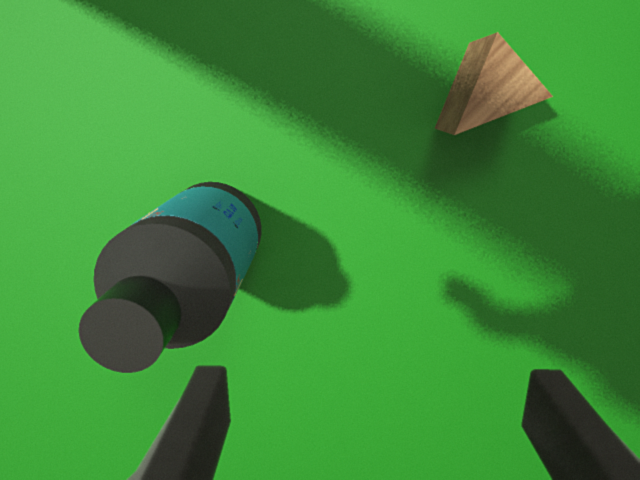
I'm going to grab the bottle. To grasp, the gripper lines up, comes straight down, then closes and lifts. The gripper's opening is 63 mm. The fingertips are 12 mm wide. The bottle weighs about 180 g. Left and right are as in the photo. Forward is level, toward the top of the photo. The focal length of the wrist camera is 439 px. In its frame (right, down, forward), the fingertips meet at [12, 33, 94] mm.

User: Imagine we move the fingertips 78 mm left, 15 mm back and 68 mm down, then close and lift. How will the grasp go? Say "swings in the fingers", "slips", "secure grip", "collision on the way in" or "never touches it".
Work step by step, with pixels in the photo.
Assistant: Open fingertips: [64, 308] and [230, 309]
Their height above the table: 104 mm
Way in: clear.
The fingers overlap it by 21 mm from their tips.
Width at the pads: 27 mm
Once gripped, the pads press on it head-on.
Weight: about 180 g
Center of mass: [188, 258], 0 mm horizontally from the middle of where it's gripped
The pads can hold that.
Answer: secure grip

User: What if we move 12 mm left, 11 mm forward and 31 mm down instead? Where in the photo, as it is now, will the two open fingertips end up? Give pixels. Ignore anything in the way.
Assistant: [206, 287] and [436, 288]

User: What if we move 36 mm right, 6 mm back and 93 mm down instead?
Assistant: [364, 263] and [516, 264]
